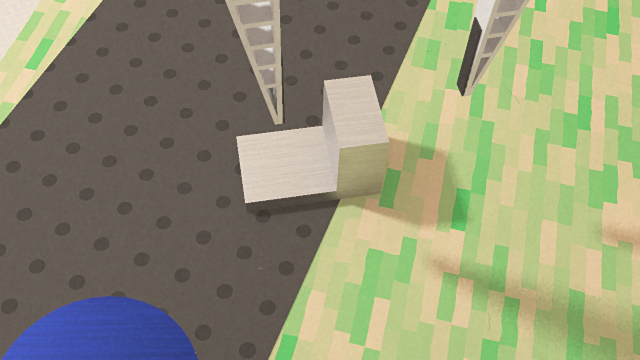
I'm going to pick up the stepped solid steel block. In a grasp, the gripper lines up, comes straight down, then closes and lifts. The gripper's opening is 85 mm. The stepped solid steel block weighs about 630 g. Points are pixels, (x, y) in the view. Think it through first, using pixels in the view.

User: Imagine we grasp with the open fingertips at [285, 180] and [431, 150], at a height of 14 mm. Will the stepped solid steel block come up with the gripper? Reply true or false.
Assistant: Way in: clear.
The fingers overlap it by 36 mm from their tips.
Width at the pads: 26 mm
Once gripped, the pads press on it head-on.
Weight: about 630 g
Center of mass: [334, 146], 16 mm horizontally from the middle of where it's gripped
The pads can hold that.
Answer: true
